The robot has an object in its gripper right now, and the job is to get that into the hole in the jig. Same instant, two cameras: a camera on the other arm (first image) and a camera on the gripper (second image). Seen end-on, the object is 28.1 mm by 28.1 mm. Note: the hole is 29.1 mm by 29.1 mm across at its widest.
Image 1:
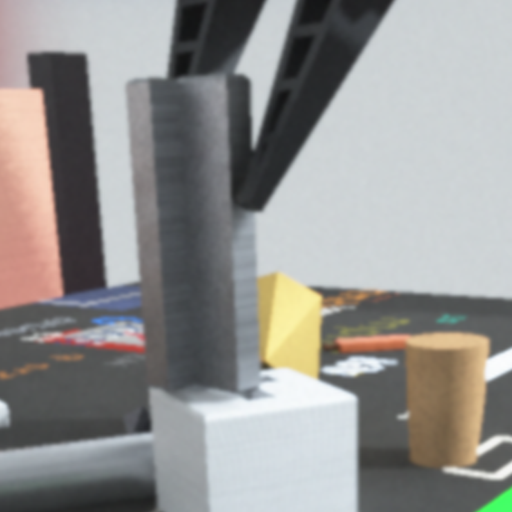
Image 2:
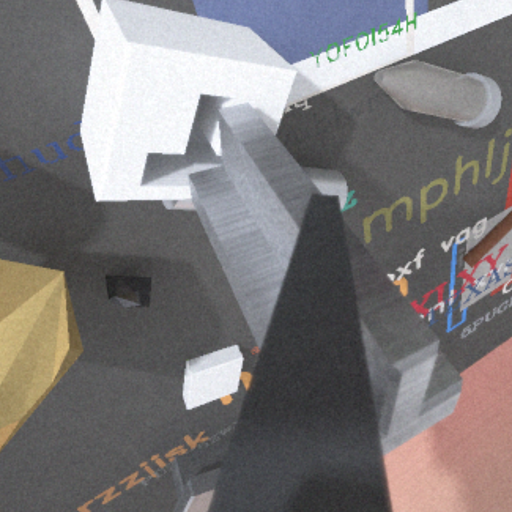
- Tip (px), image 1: (216,386)
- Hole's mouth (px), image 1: (242,389)
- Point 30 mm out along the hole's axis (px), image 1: (237,283)
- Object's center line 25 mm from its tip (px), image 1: (211,297)
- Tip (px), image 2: (234,146)
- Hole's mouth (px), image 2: (204,143)
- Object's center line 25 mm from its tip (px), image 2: (269,199)
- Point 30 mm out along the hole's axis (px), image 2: (243,209)
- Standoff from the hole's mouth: 2 mm
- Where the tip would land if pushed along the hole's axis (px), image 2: (232,143)
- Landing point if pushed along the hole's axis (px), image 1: (216,392)
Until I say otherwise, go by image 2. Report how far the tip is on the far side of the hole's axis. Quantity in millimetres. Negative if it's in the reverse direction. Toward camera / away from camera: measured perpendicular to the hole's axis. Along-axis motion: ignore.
5
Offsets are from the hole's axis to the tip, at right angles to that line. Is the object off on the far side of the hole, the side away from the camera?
Yes
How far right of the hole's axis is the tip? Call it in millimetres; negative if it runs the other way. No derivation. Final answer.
6
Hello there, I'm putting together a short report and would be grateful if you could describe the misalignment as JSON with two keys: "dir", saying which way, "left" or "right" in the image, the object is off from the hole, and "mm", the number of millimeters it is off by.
{"dir": "right", "mm": 6}
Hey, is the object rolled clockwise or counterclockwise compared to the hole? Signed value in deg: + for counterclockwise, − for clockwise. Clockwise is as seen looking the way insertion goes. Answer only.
20
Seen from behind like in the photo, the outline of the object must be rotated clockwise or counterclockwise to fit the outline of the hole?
clockwise
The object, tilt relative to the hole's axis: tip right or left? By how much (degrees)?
0 degrees
